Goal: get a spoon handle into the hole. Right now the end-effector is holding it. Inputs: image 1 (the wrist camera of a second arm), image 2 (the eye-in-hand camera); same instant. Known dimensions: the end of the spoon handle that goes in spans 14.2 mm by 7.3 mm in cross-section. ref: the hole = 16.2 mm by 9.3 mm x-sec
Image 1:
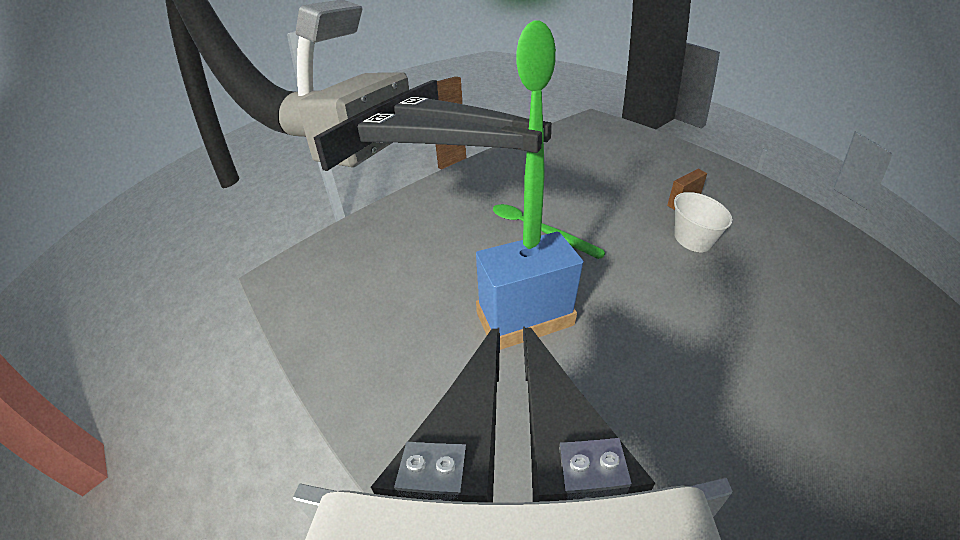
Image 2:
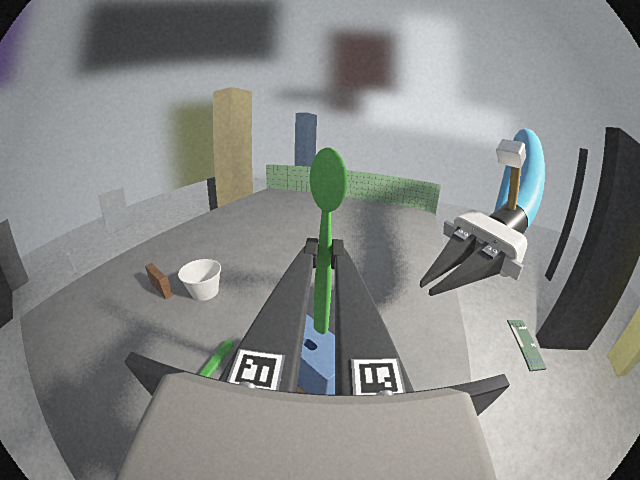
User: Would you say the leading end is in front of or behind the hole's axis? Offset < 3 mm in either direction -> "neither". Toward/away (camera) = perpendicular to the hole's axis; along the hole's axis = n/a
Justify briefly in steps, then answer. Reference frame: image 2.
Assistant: Image 2: leading end at (320, 331), hole at (309, 344)
Image 1: leading end at (531, 246), hole at (529, 251)
Let g be the gap along the axis, d the offset away from image 2's camera, and s the offset to the right in image 2
s ≈ 9.4 mm
In image 2 it looks 12.1 mm out along the axis: 0.63 g + 0.77 d - 0.03 s = 12.1
In image 1 it looks 4.3 mm out along the axis: 0.77 g - 0.2 d - 0.61 s = 4.3
Solving: g = 14.2 mm, d = 4.5 mm
Answer: Behind

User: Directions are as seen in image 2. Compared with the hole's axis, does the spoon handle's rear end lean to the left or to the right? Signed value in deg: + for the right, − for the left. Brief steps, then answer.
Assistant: Leading end at (320, 331)
50 mm back along its center line: (322, 288)
If it were straight, that would be at (323, 288)
The difference has a component of 0.5 px to the left
At about 1.28 px/mm, that's 0.5 / 1.28 = 0.4 mm
Its rear end leans asin(0.4 / 50) = 0° that way
Answer: 0

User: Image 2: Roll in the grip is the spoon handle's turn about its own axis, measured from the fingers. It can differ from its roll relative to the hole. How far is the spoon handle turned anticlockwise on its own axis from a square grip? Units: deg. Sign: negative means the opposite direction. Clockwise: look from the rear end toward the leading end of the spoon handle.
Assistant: -31

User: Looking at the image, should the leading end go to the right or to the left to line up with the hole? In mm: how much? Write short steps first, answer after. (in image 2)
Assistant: Leading end at (320, 331), hole at (309, 344)
Gap along the axis ≈ 14.1 mm
Pushed straight in, it lands at (319, 341)
Its miss has a component of 10.0 px to the right
Scale that way ≈ 1.07 px/mm
Offset = 10.0 / 1.07 = 9.3 mm
Answer: Left, 9.3 mm

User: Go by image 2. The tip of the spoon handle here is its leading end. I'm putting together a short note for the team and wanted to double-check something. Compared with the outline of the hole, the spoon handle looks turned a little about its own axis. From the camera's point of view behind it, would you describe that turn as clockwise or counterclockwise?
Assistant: Counterclockwise

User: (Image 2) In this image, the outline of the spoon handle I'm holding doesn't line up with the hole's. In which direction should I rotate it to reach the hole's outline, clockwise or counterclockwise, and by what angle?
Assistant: Clockwise, 13°.
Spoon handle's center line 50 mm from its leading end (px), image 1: (534, 185)
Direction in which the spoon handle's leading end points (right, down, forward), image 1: [0.05, 0.74, 0.67]
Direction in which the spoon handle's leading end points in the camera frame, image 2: [-0.03, 0.90, 0.43]
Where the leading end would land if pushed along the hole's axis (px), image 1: (530, 260)

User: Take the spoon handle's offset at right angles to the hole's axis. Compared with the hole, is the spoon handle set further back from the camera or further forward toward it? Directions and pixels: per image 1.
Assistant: Further forward

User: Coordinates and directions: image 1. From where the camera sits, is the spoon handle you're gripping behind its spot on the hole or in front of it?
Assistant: In front
